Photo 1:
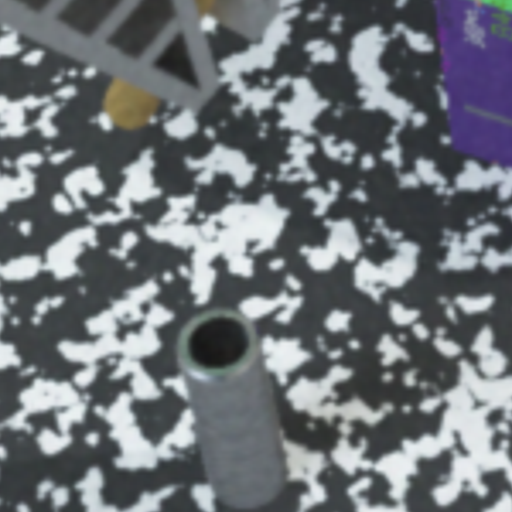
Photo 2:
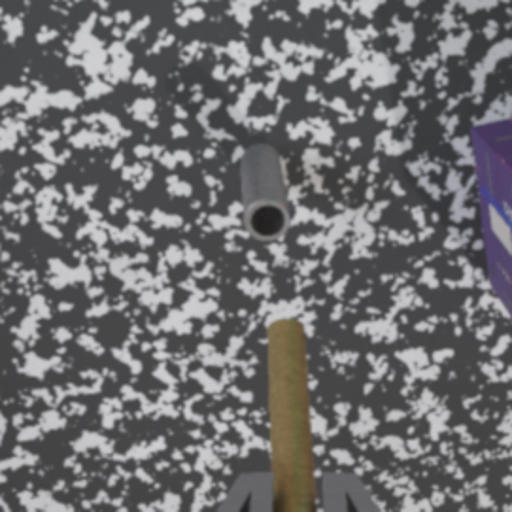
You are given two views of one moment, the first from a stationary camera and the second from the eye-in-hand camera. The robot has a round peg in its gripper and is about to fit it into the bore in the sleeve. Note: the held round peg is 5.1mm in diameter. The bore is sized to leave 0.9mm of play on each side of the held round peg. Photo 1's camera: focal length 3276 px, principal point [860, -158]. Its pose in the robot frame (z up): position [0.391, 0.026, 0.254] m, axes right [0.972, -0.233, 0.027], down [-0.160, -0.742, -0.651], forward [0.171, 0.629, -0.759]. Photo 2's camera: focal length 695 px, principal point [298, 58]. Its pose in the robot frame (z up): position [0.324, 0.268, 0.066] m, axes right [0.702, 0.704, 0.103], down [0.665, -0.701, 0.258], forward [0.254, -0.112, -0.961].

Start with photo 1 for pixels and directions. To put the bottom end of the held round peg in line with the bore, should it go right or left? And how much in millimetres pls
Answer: Right, 3.3 mm

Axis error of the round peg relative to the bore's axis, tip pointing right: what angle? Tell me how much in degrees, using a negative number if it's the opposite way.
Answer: -14

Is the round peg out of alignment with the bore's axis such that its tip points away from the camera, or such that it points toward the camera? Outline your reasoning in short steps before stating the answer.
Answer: Tip at [129, 105]
10 mm back along its center line: [146, 71]
If it were straight, that would be at [115, 45]
The difference has a component of 27.1 px toward the camera
At about 8.01 px/mm, that's 27.1 / 8.01 = 3.4 mm
Its rear end leans asin(3.4 / 10) = 20° that way, so its tip points away from the camera
Final answer: Away

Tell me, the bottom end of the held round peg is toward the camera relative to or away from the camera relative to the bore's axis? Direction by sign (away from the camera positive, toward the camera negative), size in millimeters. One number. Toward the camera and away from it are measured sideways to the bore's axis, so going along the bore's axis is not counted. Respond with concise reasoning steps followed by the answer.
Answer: Photo 1: tip at [129, 105], bore at [218, 342]
Photo 2: tip at [286, 328], bore at [267, 220]
Let g be the gap along the axis, d the offset away from photo 1's camera, and s the offset to the right in photo 1
s ≈ -3.3 mm
In photo 1 it looks 25.2 mm out along the axis: 0.55 g + 0.84 d + 0.01 s = 25.2
In photo 2 it looks 14.4 mm out along the axis: 0.47 g - 0.61 d + 0.63 s = 14.4
Solving: g = 40.0 mm, d = 3.8 mm
Final answer: 3.8
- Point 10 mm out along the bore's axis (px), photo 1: [207, 292]
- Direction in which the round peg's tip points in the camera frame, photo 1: [-0.36, 0.40, 0.84]
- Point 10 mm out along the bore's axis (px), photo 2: [271, 247]
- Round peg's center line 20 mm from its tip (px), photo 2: [293, 491]
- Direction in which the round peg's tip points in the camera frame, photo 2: [-0.06, -0.63, 0.77]
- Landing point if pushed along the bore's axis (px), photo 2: [268, 196]
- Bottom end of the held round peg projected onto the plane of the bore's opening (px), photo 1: [181, 320]
